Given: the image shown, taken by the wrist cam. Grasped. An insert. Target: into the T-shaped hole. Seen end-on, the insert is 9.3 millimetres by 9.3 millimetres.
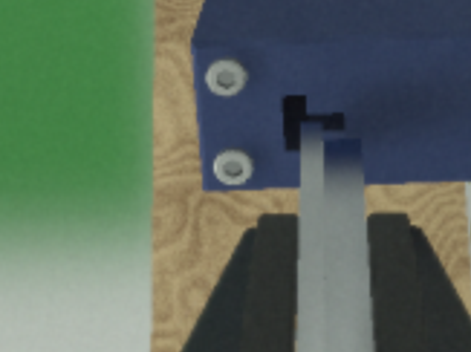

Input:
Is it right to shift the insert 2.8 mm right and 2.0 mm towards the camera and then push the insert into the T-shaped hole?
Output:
Not yet. That move goes the wrong way. Tilt the insert's tail end 10 deg towards the camera, pivoting on its tip. Shift the insert 2.8 mm left and 2.0 mm towards the camera. Then slide it straight in.
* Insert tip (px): [331, 146]
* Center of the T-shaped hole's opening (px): [313, 123]
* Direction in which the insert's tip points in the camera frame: [-0.02, -0.45, 0.90]
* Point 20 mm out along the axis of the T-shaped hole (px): [312, 187]
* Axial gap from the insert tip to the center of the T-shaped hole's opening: 3.9 mm
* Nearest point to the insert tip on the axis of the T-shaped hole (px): [313, 134]
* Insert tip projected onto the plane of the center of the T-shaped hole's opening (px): [331, 134]
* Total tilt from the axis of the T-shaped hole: 10 deg
